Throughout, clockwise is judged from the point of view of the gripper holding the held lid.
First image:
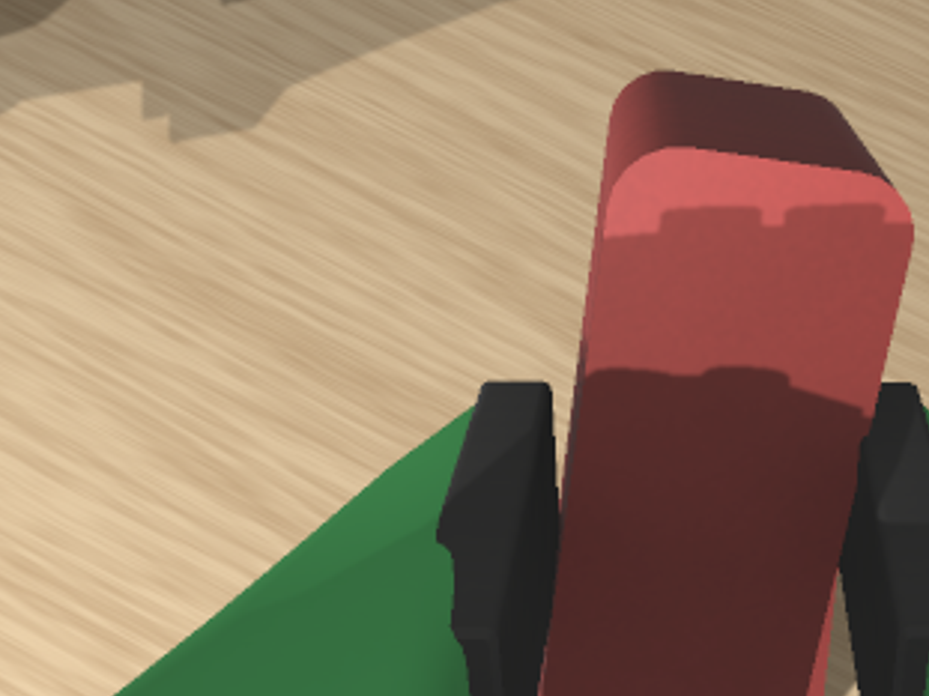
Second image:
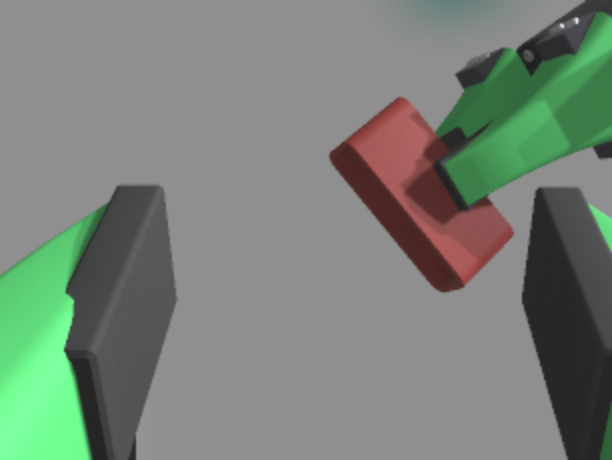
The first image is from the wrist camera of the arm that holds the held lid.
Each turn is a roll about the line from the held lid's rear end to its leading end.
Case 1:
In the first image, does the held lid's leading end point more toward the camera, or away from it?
away
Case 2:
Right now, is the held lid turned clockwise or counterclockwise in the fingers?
clockwise
